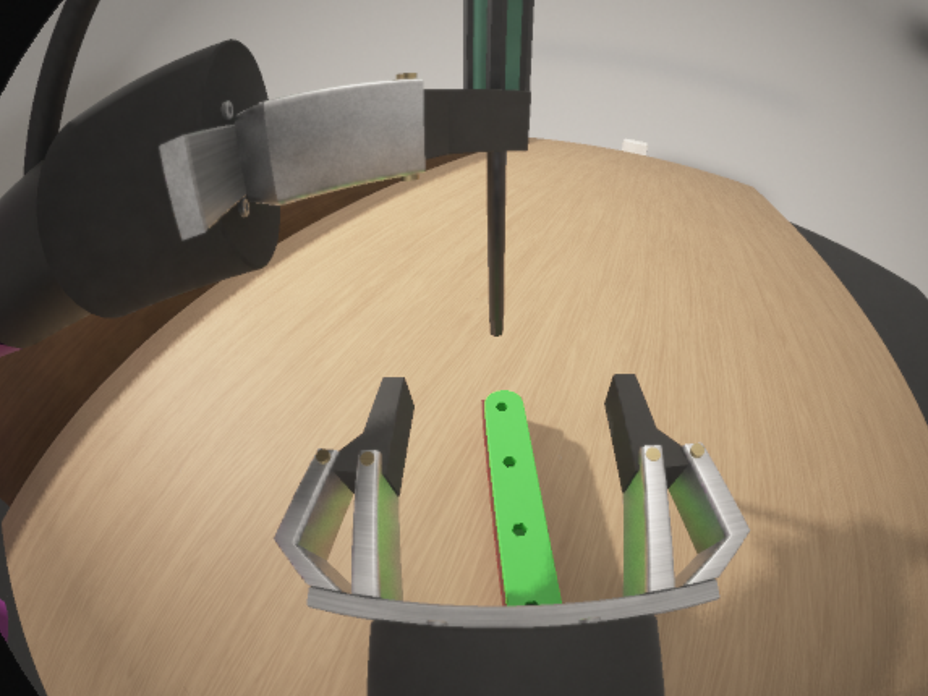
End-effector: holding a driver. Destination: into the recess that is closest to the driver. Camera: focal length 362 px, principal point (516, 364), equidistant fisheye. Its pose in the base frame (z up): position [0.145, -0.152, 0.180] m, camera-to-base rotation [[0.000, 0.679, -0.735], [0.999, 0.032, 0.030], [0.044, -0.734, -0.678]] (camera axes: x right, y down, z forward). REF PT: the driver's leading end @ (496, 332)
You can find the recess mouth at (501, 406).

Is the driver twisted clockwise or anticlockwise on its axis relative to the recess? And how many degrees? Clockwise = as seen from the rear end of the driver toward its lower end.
Can't tell exactly from this view: probably between 8° anticlockwise and 50° anticlockwise. I'd look again from closer, or from another side.
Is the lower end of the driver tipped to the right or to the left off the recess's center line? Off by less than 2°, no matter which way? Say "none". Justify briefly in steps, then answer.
Lower end at (496, 332)
50 mm back along its center line: (496, 232)
If it were straight, that would be at (498, 227)
The difference has a component of 1.9 px to the left
At about 2.73 px/mm, that's 1.9 / 2.73 = 0.7 mm
Its rear end leans asin(0.7 / 50) = 1° that way, so its lower end points to the right
Answer: none
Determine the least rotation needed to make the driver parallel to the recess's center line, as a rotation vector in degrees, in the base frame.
[-1, -5, 0]
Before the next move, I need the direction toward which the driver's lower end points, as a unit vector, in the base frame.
[-0.09, 0.01, -1.00]
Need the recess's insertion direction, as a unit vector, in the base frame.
[0.00, 0.00, -1.00]
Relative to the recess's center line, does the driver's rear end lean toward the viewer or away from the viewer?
toward
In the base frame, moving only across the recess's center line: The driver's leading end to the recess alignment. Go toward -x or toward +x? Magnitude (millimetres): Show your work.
Move to the right ≈ 3.1 mm, along [-0.02, 1.00, 0.00]
Move away from the viewer ≈ 0.1 mm, along [-1.00, -0.02, 0.00]
x: 3.1 × -0.02 + 0.1 × -1.0 = -0.2 mm
Answer: -x, 0.2 mm
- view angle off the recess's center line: 41°
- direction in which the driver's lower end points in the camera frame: [-0.03, 0.67, 0.74]
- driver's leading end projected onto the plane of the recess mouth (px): (496, 406)
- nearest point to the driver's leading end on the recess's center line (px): (503, 332)
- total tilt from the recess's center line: 5°
